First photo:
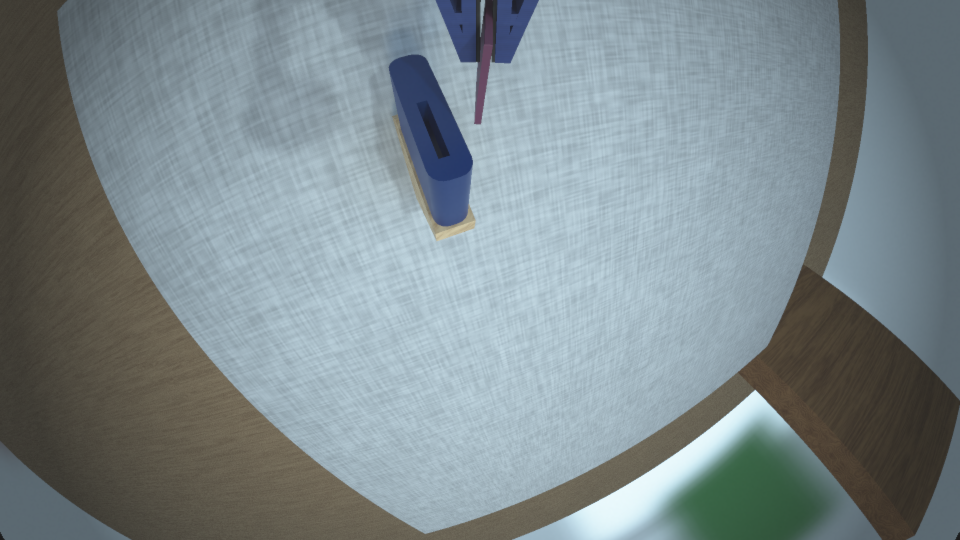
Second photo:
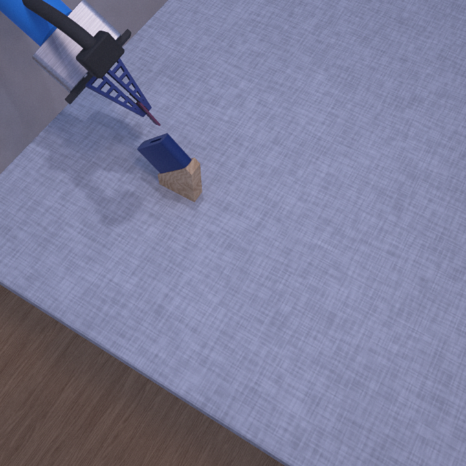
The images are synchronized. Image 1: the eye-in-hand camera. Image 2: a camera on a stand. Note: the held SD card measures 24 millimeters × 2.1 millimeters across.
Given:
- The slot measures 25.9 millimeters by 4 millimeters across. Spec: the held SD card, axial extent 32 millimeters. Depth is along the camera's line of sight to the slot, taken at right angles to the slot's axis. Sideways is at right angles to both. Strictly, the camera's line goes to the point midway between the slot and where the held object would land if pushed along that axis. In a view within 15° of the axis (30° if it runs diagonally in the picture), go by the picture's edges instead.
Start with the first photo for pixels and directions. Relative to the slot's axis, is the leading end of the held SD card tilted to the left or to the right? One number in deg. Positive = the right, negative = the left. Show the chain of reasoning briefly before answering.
Leading end at (478,96)
30 mm back along its center line: (488,24)
If it were straight, that would be at (486,24)
The difference has a component of 1.4 px to the right
At about 3.86 px/mm, that's 1.4 / 3.86 = 0.4 mm
Its rear end leans asin(0.4 / 30) = 1° that way, so its leading end points to the left
Final answer: -1
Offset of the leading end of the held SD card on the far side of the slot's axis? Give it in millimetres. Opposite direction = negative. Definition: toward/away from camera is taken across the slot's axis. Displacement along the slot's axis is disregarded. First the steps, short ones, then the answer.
The first photo: leading end at (478,96), slot at (432,127)
The second photo: leading end at (157,124), slot at (155,140)
Let g be the gap along the axis, d the offset away from the first photo's camera, and s the offset to the right in the first photo
s ≈ 15.2 mm
In the first photo it looks 9.2 mm out along the axis: 0.61 g + 0.79 d - 0.08 s = 9.2
In the second photo it looks 11.1 mm out along the axis: 0.97 g + 0.23 d + 0.03 s = 11.1
Solving: g = 9.6 mm, d = 5.8 mm
Final answer: 5.8
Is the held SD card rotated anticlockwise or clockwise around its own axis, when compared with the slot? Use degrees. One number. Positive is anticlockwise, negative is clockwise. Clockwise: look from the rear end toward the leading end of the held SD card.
-23
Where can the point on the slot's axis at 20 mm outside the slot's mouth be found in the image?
(429,87)
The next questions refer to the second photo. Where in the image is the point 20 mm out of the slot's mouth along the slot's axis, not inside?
(143,127)
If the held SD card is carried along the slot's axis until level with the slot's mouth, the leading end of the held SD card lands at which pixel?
(163,130)
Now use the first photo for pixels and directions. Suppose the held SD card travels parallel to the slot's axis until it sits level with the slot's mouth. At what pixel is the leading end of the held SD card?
(476,114)
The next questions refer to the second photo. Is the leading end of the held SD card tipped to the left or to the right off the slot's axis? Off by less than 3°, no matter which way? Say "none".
none
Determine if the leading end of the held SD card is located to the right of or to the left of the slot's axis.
Right
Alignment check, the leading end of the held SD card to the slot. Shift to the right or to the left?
Left
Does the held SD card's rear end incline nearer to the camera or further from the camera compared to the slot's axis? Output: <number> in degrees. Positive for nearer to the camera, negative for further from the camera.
0
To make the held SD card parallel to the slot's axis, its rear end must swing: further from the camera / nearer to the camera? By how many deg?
0°
